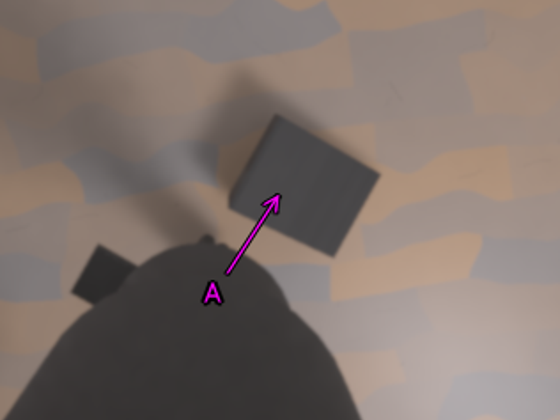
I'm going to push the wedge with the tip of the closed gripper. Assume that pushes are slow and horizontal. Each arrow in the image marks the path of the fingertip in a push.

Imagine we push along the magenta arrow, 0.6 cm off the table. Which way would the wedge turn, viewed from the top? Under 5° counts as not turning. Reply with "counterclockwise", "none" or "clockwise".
none
